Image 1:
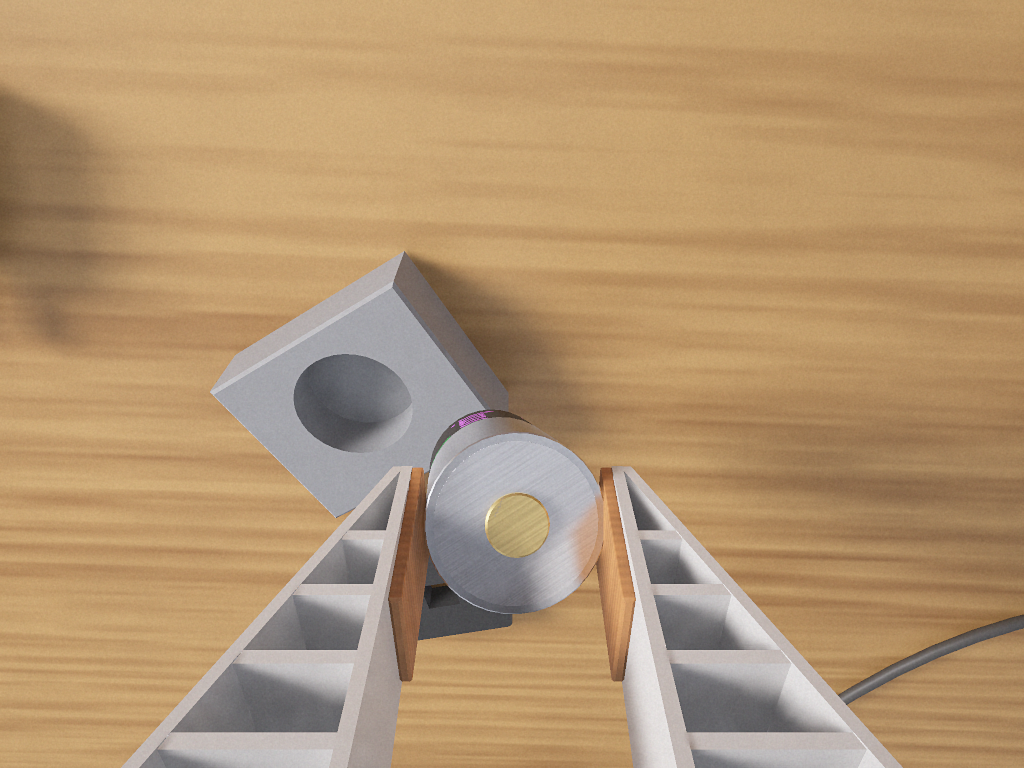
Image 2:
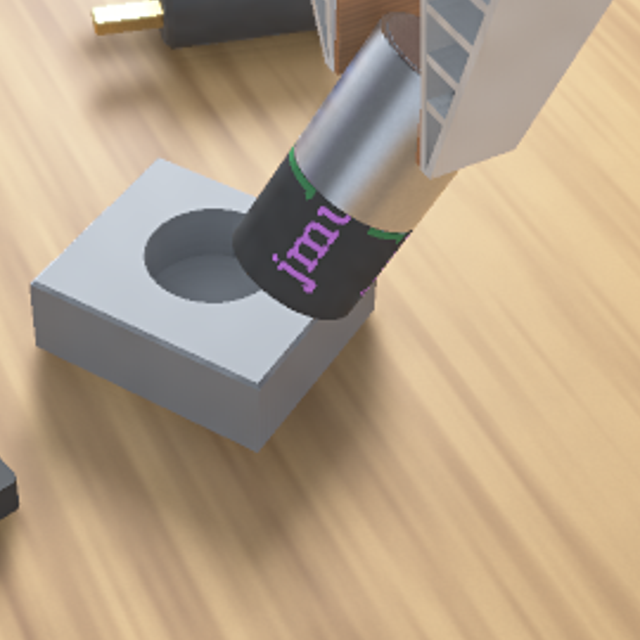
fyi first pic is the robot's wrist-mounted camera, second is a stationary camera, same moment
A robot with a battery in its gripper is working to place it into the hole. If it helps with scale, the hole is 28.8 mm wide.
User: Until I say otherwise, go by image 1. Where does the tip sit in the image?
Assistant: x=490, y=470
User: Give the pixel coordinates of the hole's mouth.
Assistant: x=353, y=405
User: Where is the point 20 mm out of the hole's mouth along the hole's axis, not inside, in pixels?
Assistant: x=335, y=456
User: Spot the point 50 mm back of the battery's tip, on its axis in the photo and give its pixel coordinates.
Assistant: x=516, y=523
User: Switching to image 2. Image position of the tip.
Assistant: x=292, y=271
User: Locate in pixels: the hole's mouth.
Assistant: x=213, y=254
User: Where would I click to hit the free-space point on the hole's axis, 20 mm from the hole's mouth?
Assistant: x=212, y=180
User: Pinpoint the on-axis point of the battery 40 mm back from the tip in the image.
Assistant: x=413, y=104
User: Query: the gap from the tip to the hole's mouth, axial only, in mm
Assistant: 24.3 mm
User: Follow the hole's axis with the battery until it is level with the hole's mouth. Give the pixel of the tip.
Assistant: x=288, y=362
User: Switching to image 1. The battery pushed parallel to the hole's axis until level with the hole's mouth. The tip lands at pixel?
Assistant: x=493, y=407
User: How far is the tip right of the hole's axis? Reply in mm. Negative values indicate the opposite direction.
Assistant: 33.2
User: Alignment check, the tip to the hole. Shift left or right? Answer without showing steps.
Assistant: Left
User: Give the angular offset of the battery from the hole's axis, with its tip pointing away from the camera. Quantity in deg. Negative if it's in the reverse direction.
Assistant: 31
